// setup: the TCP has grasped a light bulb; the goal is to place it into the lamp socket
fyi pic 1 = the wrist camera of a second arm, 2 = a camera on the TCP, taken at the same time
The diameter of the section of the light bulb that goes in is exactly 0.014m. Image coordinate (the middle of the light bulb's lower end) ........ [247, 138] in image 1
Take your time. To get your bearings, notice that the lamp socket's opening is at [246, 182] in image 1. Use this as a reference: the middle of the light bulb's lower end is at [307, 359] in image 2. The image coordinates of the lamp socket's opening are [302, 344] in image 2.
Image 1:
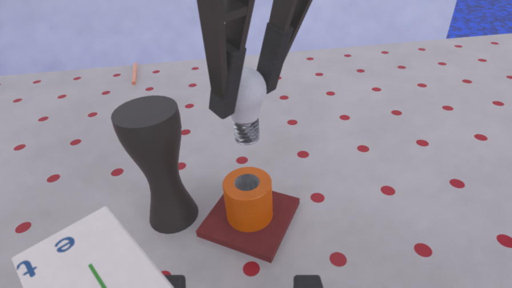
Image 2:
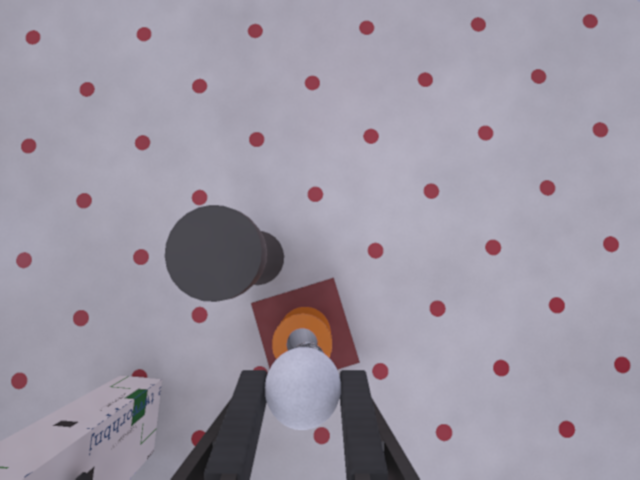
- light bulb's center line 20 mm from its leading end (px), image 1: [244, 105]
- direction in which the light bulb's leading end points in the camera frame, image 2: [0.02, 0.07, 1.00]
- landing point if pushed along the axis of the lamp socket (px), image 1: [250, 178]

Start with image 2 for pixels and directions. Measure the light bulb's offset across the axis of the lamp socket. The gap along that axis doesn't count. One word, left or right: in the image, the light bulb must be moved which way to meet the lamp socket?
left

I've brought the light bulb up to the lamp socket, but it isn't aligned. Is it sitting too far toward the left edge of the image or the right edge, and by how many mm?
The right edge, 3.9 mm
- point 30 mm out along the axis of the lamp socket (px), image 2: [297, 362]
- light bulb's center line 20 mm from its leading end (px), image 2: [304, 376]
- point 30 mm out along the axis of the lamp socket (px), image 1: [243, 139]
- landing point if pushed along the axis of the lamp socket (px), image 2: [310, 342]

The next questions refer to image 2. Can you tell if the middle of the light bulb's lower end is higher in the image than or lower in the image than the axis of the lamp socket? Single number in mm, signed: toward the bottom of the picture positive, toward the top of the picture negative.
-0.8

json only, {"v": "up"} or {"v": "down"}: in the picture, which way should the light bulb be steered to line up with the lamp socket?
{"v": "down"}
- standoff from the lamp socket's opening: 28.5 mm
